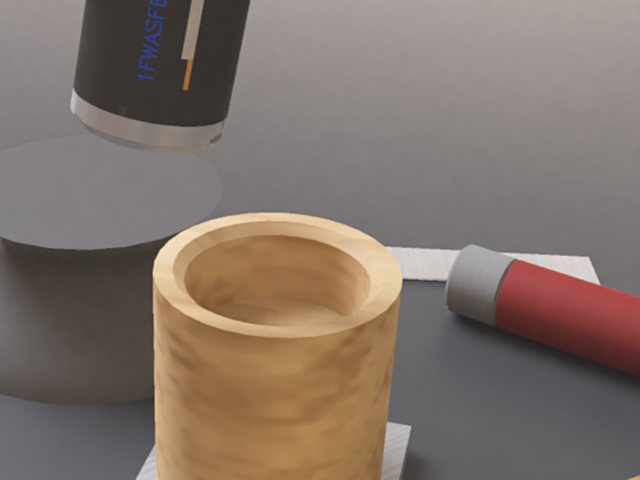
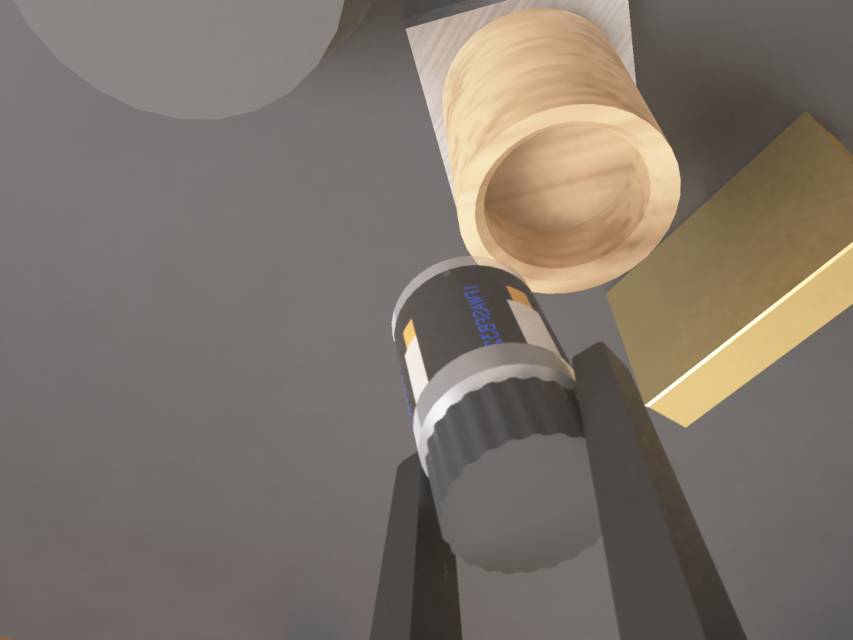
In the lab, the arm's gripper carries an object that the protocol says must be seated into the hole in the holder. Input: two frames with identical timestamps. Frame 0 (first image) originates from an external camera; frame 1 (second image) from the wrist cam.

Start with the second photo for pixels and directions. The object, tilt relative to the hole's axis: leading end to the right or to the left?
Left
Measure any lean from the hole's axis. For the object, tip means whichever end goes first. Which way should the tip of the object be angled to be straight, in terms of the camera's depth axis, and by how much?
Toward the camera, 8°
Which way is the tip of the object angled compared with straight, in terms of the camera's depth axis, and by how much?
Away from the camera, 8°
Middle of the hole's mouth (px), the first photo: (278, 269)
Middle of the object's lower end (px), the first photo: (146, 129)
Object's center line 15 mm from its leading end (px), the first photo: (161, 44)
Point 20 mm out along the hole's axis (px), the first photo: (283, 167)
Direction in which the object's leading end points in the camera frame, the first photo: [-0.22, 0.90, 0.37]
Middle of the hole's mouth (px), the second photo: (568, 207)
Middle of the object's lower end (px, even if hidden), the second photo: (462, 315)
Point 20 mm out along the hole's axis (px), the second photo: (589, 268)
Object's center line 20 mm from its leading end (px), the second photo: (485, 379)
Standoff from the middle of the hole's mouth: 23.7 mm
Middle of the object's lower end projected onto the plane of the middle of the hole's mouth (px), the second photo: (452, 239)
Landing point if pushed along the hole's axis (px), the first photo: (148, 251)
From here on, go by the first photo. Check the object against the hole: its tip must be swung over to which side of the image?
Right
